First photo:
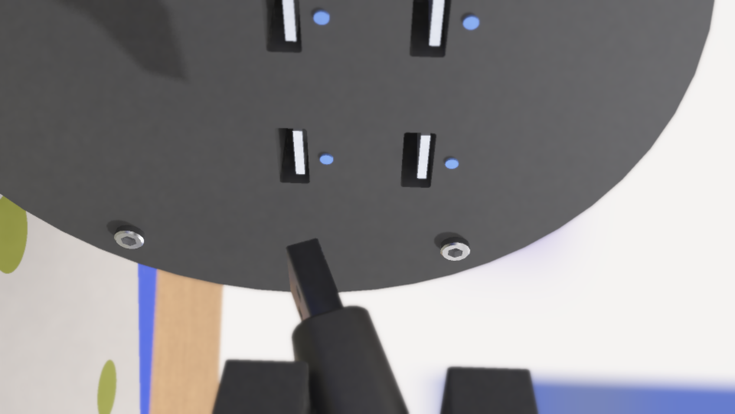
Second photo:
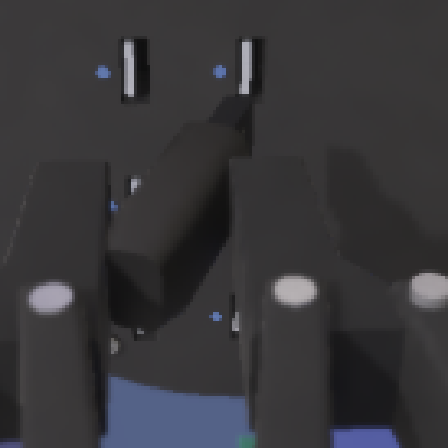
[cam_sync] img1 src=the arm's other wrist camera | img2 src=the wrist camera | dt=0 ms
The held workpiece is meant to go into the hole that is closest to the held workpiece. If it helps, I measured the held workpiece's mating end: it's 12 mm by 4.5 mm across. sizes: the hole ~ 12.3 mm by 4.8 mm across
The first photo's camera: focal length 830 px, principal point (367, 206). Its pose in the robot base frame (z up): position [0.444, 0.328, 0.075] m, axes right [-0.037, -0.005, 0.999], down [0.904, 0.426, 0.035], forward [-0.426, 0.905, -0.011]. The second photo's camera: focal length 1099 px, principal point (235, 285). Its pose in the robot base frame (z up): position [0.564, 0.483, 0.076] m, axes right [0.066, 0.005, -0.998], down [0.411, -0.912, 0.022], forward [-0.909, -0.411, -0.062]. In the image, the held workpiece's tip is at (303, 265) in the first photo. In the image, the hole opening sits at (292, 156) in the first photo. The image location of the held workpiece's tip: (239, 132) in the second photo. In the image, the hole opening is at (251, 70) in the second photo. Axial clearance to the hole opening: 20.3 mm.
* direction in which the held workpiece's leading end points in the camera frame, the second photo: [0.30, -0.56, 0.77]
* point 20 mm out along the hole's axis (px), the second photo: (261, 131)
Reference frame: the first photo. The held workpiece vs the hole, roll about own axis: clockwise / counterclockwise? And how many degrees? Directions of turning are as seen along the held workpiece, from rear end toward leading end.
1° counterclockwise
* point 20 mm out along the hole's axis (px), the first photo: (279, 262)
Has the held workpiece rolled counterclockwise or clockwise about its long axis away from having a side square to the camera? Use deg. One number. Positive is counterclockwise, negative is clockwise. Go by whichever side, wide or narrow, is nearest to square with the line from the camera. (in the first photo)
-8
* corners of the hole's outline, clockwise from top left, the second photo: (237, 36), (267, 36), (264, 103), (236, 103)
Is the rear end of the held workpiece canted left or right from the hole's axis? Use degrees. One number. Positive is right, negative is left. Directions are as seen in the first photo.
21
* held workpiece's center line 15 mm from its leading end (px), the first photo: (337, 358)
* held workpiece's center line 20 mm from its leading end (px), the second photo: (195, 197)
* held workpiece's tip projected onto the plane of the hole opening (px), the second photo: (231, 69)
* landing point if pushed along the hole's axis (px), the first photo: (314, 158)
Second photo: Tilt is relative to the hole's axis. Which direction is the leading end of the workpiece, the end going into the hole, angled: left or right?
right
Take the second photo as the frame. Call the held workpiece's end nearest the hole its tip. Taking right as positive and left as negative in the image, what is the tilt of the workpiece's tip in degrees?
21°
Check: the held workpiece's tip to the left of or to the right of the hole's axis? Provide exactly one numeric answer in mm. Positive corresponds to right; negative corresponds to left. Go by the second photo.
-3.3
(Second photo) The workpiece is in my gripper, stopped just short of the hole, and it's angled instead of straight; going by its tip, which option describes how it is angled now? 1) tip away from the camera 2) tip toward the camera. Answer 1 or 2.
1
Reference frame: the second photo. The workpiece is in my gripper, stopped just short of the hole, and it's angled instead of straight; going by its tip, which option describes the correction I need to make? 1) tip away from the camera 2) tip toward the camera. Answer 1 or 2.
2
